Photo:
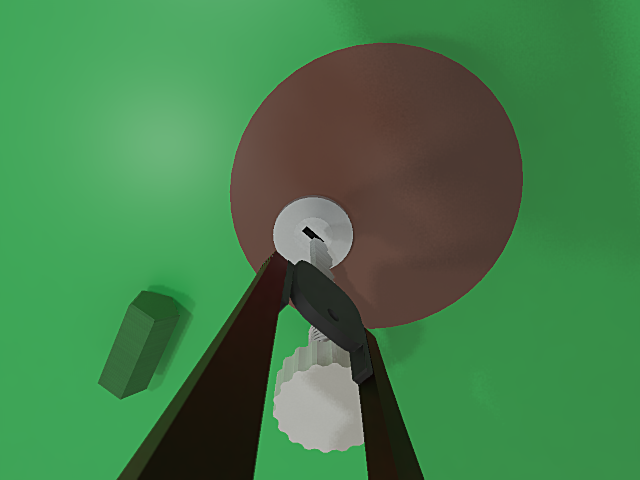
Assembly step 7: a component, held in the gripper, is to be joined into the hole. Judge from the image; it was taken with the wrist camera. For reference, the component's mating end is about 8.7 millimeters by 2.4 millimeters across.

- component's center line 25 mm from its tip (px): [324, 277]
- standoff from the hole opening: 7.4 mm
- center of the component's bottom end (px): [320, 244]
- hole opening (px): [313, 236]

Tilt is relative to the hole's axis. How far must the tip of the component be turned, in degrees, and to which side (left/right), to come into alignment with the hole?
2 degrees, right

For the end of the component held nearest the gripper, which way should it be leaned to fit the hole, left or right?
left

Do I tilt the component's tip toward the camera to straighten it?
No.

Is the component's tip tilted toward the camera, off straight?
Yes.

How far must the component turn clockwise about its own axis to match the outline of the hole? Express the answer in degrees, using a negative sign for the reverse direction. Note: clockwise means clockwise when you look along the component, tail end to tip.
-1
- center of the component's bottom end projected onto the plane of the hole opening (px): [320, 237]

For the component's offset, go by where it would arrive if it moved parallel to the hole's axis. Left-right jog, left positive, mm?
2.7 mm

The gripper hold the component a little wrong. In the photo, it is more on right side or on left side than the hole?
Right side
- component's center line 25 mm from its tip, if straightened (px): [321, 275]
